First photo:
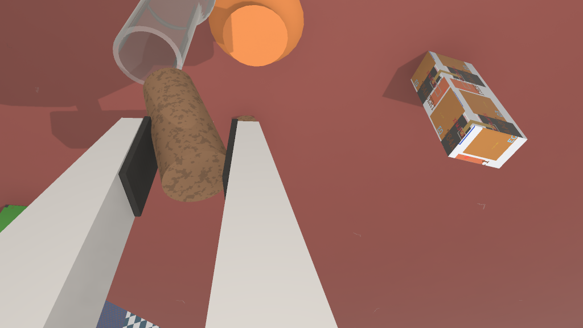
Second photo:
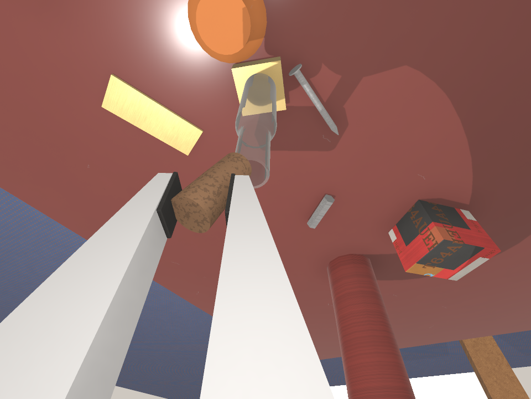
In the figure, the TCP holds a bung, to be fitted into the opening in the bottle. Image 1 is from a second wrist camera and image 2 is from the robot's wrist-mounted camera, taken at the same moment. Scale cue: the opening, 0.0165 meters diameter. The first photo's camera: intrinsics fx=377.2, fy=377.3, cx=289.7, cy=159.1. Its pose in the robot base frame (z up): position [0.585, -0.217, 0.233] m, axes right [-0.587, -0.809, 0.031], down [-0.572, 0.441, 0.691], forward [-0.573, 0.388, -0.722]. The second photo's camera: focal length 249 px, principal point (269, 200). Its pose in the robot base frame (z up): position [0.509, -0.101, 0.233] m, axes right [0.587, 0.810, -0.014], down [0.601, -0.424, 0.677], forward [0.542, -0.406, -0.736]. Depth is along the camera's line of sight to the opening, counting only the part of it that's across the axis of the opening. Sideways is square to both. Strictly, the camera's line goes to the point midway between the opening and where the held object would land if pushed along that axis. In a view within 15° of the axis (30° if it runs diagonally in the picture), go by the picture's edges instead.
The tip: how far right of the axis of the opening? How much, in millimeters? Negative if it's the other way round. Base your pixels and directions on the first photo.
+8
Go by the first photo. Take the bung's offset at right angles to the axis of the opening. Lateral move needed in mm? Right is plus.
-8 mm
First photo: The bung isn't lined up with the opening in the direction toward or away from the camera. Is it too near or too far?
Too far
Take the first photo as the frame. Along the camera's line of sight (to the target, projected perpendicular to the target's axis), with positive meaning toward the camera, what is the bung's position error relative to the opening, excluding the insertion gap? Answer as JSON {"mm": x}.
{"mm": -4}
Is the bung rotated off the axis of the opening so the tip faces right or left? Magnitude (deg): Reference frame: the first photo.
left, 20.2°
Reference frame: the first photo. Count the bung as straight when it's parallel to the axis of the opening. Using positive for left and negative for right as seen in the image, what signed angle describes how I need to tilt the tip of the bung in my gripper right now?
-20.2°
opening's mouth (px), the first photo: (148, 58)
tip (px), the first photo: (168, 89)
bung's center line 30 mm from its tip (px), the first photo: (192, 157)
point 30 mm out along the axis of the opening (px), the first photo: (117, 121)
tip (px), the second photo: (237, 166)
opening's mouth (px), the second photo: (250, 173)
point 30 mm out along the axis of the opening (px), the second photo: (245, 217)
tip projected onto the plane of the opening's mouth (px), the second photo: (238, 161)
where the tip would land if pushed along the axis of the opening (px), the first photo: (171, 80)
